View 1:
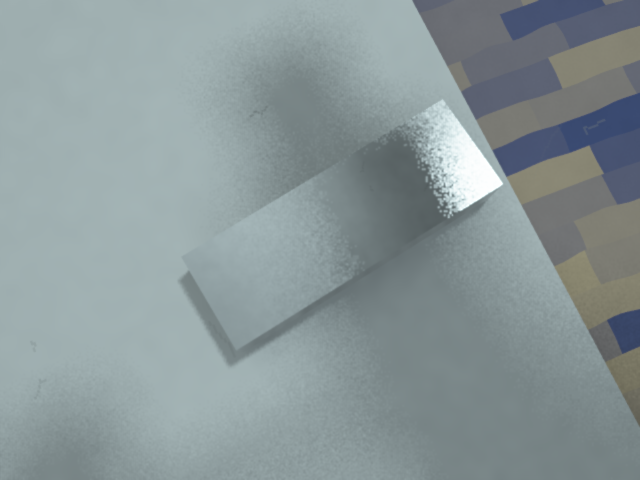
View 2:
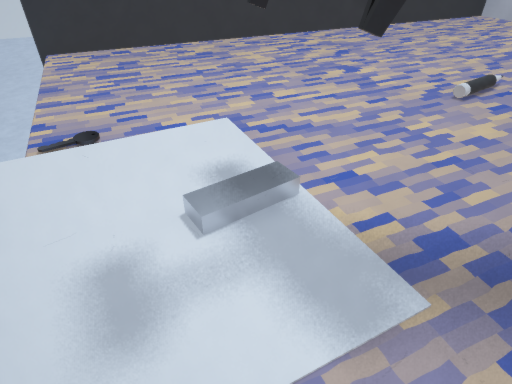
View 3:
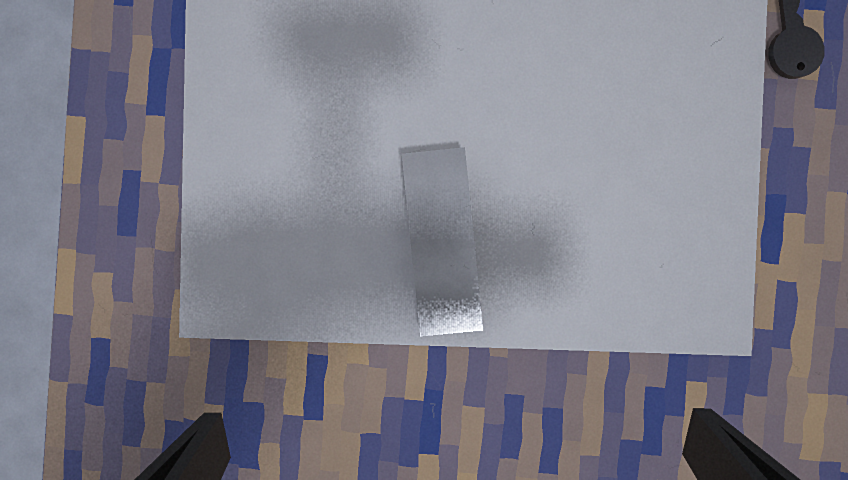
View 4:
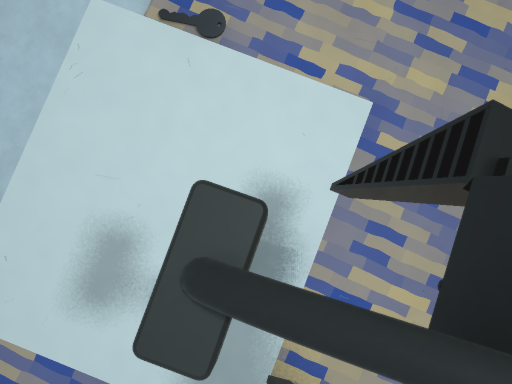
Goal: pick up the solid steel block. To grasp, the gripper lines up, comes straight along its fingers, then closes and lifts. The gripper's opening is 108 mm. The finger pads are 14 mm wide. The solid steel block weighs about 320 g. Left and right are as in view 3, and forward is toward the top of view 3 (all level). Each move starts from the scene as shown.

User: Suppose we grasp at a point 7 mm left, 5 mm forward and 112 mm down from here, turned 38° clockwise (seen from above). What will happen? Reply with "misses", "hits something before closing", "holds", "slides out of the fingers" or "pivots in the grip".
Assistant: slides out of the fingers

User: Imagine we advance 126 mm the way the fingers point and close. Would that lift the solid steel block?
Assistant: Yes

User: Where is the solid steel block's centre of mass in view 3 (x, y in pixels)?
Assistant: [441, 241]

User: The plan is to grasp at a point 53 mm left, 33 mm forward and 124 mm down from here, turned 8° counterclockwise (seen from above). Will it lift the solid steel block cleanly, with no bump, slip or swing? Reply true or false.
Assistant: false

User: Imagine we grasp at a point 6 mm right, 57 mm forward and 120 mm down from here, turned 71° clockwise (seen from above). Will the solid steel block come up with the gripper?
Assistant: No.

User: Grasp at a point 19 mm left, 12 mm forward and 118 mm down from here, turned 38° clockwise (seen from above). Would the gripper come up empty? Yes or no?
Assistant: Yes

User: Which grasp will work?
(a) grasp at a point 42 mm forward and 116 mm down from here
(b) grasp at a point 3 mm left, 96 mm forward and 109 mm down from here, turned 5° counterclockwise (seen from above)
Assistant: (a)

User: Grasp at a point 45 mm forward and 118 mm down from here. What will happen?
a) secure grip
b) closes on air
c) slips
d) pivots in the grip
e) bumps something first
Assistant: a

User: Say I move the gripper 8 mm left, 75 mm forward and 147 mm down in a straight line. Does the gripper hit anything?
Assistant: Yes.

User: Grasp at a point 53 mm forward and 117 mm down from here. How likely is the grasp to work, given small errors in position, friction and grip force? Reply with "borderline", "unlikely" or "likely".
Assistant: likely

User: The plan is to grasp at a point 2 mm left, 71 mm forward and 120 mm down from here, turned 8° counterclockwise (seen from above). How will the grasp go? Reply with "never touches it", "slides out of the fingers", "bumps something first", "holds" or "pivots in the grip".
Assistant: holds

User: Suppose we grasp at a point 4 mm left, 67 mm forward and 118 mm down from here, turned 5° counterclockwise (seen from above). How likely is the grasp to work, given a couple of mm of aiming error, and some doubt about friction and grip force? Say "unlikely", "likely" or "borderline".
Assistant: likely

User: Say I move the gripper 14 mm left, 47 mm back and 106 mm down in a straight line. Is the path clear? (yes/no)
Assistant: yes

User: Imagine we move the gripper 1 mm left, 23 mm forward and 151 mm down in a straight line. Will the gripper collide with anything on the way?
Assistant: Yes.
